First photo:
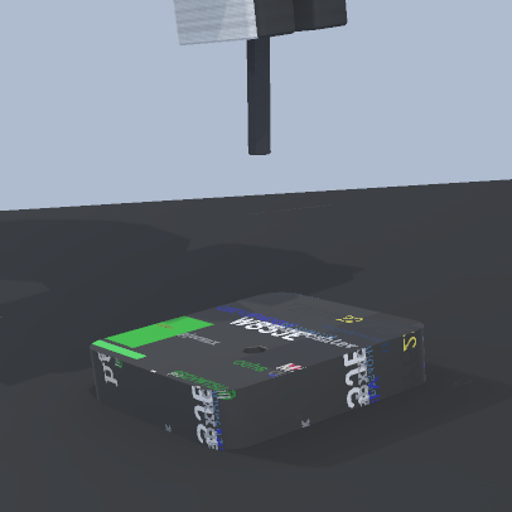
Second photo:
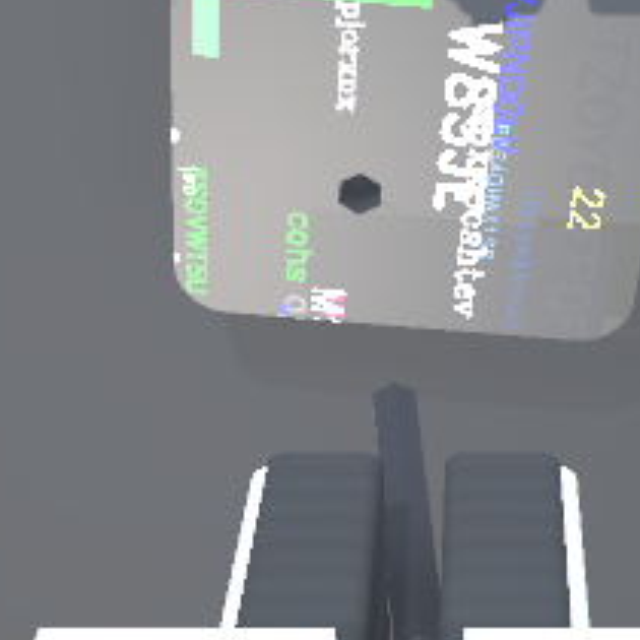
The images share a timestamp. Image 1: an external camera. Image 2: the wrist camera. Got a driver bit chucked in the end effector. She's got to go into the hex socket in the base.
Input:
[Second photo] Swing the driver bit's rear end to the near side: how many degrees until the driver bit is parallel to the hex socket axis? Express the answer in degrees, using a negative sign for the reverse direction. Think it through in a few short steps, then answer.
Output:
Leading end at (394, 400)
30 mm back along its center line: (417, 627)
If it were straight, that would be at (374, 630)
The difference has a component of 5.3 px to the near side
At about 9.06 px/mm, that's 5.3 / 9.06 = 0.6 mm
Its rear end leans asin(0.6 / 30) = 1° that way, so its leading end points to the far side
=> -1

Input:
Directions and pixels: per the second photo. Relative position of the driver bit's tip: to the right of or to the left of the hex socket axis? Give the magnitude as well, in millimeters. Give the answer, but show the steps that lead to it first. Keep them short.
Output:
Leading end at (394, 400), hex socket at (359, 194)
Gap along the axis ≈ 39.9 mm
Pushed straight in, it lands at (412, 197)
Its miss has a component of 52.2 px right
Scale that way ≈ 8.38 px/mm
Offset = 52.2 / 8.38 = 6.2 mm
=> 6.2 mm right

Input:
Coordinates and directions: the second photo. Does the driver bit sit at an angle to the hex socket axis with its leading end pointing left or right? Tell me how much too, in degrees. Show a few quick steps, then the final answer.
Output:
Leading end at (394, 400)
30 mm back along its center line: (417, 627)
If it were straight, that would be at (374, 630)
The difference has a component of 43.0 px right
At about 12.58 px/mm, that's 43.0 / 12.58 = 3.4 mm
Its rear end leans asin(3.4 / 30) = 7° that way, so its leading end points left
=> 7 degrees left
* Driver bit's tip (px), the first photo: (259, 154)
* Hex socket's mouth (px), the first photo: (254, 349)
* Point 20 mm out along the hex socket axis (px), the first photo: (245, 257)
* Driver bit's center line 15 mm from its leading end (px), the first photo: (258, 77)
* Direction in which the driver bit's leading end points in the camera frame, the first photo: [0.02, 0.96, 0.29]
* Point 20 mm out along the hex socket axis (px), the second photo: (346, 285)
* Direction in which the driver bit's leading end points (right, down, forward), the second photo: [-0.11, -0.51, 0.85]
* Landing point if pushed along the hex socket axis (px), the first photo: (277, 342)
